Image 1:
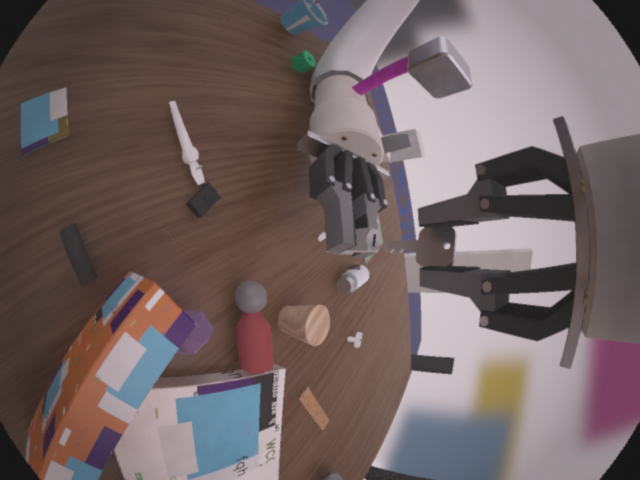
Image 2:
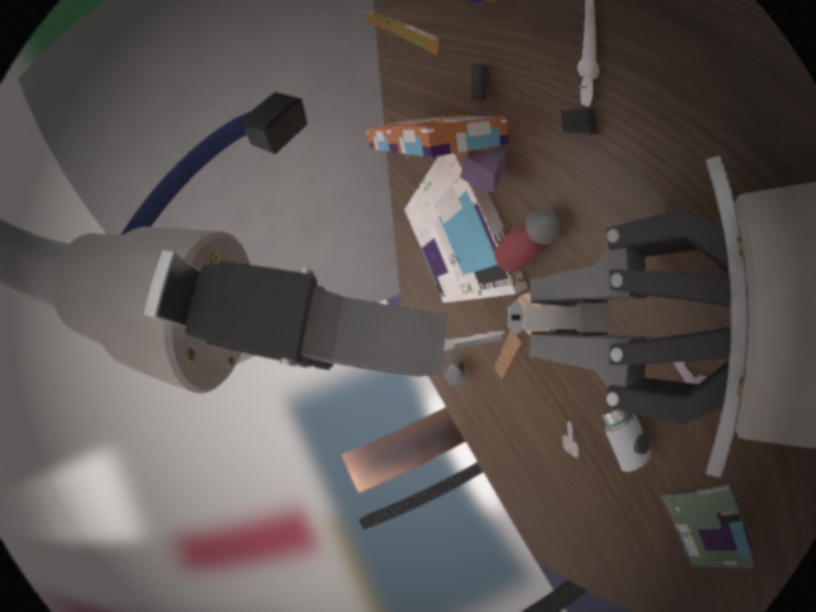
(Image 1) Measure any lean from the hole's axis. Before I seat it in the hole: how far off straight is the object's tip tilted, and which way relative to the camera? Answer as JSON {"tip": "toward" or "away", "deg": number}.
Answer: {"tip": "toward", "deg": 9}
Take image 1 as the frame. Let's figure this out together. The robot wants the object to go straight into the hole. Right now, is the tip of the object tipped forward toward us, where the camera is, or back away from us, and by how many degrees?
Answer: Forward toward us, 9 degrees.
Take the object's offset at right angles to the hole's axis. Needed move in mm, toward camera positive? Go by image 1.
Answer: 5.9 mm
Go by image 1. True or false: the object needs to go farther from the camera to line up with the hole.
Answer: False
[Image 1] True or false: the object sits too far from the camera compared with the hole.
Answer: True
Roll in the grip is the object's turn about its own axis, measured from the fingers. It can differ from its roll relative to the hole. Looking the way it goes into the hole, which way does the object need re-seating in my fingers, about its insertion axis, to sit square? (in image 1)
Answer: Counterclockwise
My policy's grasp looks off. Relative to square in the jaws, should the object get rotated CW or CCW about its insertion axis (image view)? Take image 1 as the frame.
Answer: CCW
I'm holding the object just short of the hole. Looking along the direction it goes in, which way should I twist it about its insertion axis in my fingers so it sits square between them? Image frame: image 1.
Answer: Counterclockwise
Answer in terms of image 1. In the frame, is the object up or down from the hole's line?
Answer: It's down from the line in the frame.
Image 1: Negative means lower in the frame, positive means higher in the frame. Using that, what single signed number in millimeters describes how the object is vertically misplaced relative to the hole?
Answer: -4.5 mm
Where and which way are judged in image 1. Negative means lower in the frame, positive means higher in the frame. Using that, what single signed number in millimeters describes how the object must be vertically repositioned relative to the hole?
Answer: +4.5 mm
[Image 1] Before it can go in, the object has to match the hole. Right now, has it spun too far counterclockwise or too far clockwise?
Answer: clockwise
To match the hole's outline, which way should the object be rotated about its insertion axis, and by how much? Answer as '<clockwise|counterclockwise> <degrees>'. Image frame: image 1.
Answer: counterclockwise 8
